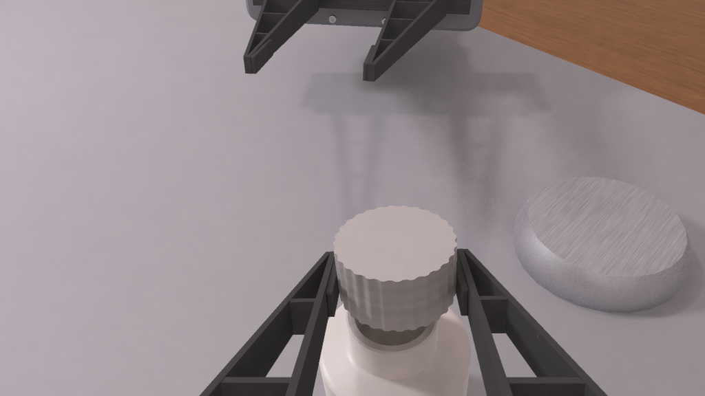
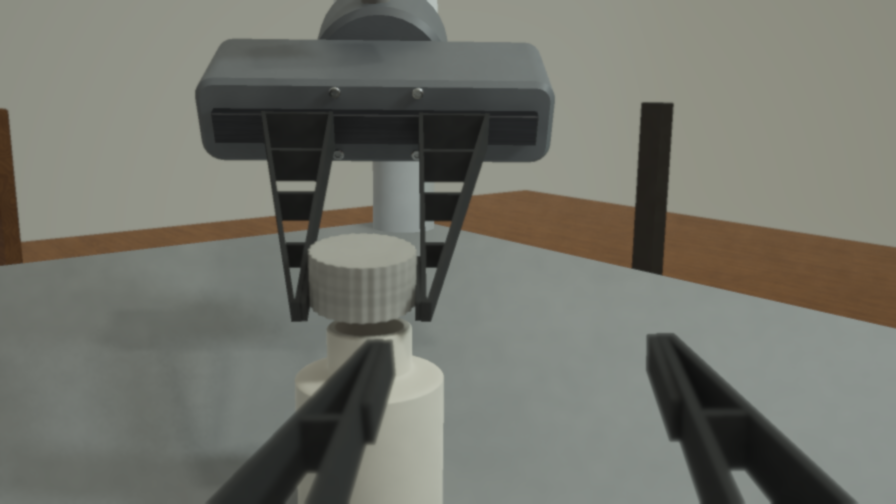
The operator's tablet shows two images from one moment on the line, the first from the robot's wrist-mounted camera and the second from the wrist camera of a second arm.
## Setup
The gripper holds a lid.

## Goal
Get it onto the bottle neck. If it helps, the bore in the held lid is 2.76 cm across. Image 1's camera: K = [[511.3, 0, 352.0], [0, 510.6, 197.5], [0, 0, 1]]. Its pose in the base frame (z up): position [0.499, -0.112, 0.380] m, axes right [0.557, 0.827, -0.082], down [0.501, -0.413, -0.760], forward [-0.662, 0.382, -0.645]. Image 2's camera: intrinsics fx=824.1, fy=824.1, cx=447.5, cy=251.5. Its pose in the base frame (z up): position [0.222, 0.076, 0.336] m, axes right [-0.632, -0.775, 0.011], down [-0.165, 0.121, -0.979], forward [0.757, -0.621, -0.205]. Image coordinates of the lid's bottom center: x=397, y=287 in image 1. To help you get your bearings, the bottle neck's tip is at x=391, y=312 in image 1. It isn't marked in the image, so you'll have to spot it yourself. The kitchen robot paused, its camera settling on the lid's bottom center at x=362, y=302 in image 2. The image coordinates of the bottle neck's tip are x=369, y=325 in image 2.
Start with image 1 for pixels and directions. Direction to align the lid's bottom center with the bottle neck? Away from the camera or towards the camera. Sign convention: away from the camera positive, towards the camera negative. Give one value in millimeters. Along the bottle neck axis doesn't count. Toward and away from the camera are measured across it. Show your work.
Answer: Image 1: bottom at x=397, y=287, bottle neck at x=391, y=312
Image 2: bottom at x=362, y=302, bottle neck at x=369, y=325
Let g be the gap along the axis, d the offset away from image 1's camera, and s the offset to the right in image 1
s ≈ 1.8 mm
In image 1 it looks 6.7 mm out along the axis: 0.6 g + 0.8 d - 0.01 s = 6.7
In image 2 it looks 7.2 mm out along the axis: 0.96 g - 0.29 d + 0.01 s = 7.2
Solving: g = 8.2 mm, d = 2.3 mm
Final answer: -2.3
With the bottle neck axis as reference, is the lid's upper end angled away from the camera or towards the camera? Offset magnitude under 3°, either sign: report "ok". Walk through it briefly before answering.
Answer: If it were straight, the lid would be seen about 40° from end-on
It's seen about 47° from end-on
Its upper end leans 47 - 40 = 7° away from the camera, so its bottom points towards the camera
Final answer: Away
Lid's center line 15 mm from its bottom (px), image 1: x=394, y=245
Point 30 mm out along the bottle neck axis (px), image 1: x=387, y=238
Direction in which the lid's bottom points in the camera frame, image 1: [0.09, 0.84, 0.54]
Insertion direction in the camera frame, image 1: [0.08, 0.76, 0.64]
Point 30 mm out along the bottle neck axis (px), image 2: x=368, y=230
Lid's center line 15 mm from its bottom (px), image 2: x=362, y=255
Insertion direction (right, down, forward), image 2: [-0.01, 0.98, 0.20]
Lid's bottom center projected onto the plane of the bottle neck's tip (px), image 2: x=363, y=328
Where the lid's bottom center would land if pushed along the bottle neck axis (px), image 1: x=397, y=306
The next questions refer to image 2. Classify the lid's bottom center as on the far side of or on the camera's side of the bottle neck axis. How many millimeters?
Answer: Camera's side, 2.2 mm
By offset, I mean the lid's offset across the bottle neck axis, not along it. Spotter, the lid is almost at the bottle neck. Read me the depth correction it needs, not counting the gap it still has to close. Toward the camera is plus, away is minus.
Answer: -2.2 mm
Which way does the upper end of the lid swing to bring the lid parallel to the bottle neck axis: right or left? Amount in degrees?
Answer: 0°
